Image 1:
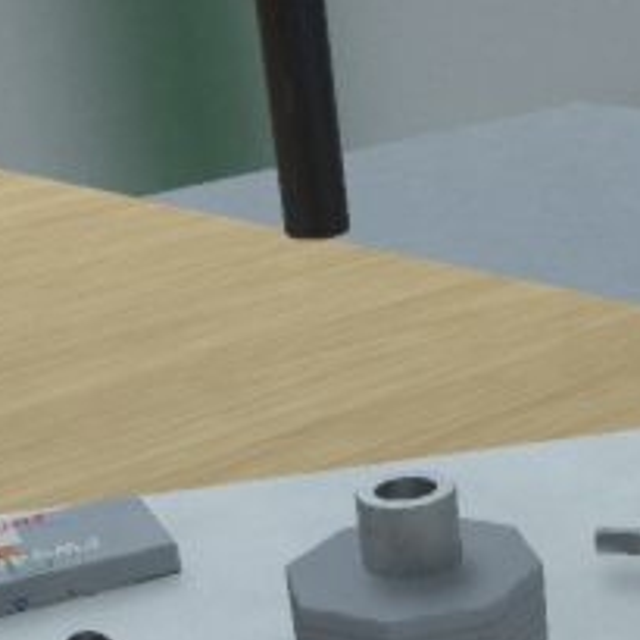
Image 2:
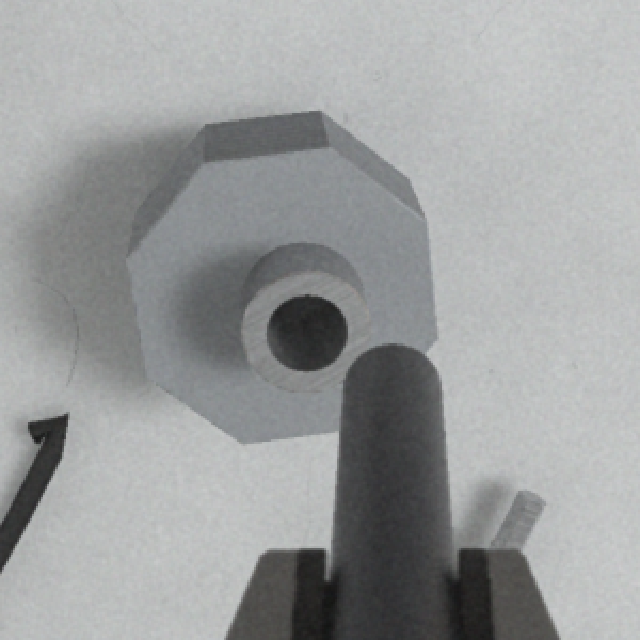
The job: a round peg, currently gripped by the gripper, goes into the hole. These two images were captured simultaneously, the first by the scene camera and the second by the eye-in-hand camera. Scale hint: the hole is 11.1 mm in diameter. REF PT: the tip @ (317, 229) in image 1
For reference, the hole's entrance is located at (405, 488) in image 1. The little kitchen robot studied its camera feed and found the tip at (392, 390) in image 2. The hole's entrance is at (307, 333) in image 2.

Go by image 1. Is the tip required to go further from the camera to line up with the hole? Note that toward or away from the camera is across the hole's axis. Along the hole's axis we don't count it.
no
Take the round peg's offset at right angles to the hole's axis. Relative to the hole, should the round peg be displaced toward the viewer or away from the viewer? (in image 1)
Toward the viewer
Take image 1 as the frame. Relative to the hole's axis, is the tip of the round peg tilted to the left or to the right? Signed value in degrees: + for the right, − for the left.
0
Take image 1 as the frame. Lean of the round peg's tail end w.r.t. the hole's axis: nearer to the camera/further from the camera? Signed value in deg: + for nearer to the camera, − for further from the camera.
6
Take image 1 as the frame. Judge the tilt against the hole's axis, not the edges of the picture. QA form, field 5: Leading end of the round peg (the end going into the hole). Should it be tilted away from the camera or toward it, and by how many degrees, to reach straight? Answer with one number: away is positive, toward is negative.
-6°
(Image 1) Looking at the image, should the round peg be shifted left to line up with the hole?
No
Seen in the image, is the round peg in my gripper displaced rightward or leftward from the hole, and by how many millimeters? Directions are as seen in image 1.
Leftward, 10 mm
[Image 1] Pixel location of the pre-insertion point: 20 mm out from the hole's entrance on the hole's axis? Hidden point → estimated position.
(393, 377)
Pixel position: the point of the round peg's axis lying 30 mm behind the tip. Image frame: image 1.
(294, 39)
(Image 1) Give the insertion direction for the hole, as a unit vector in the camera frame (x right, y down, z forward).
[0.06, 0.89, 0.45]
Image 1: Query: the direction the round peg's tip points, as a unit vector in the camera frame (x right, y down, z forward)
[0.04, 0.84, 0.54]
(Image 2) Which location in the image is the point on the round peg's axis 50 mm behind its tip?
(392, 629)
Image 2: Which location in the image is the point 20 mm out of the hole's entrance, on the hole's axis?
(315, 389)
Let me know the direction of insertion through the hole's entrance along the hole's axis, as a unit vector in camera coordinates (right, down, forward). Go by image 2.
[-0.10, -0.28, 0.95]
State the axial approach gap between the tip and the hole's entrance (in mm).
44 mm
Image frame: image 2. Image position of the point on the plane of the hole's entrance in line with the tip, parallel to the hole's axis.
(359, 266)
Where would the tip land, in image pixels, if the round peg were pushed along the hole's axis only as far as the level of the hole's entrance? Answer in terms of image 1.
(348, 480)
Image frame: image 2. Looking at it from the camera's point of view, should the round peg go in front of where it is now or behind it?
behind
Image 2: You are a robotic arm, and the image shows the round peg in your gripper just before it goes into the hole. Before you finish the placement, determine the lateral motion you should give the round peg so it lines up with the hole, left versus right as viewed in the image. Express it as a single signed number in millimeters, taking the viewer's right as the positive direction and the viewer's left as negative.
-9 mm
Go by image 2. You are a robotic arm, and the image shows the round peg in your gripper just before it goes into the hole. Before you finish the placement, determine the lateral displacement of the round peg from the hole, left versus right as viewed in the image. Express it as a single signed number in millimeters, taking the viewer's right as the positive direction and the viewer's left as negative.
+9 mm
